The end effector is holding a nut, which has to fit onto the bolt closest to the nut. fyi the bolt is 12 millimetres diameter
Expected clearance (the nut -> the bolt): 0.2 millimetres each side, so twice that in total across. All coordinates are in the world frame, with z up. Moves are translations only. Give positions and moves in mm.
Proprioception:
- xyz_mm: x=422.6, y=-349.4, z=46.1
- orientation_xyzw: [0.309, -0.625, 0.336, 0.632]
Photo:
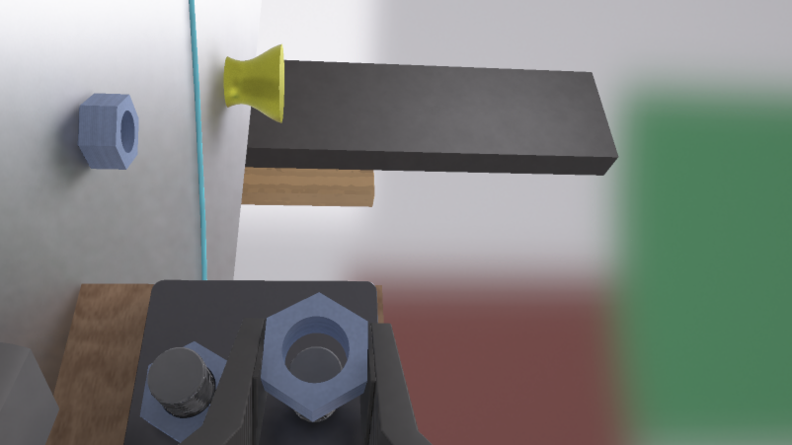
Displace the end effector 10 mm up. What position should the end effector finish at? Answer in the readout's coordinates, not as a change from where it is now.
x=422.6, y=-349.4, z=56.1
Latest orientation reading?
[0.309, -0.625, 0.336, 0.632]
